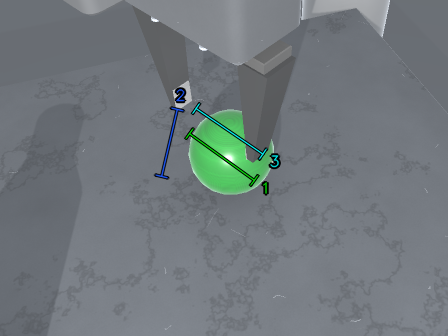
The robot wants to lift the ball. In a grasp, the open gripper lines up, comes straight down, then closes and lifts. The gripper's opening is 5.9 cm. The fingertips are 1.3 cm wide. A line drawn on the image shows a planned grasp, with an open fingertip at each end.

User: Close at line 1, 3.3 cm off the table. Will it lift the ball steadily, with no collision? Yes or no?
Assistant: Yes
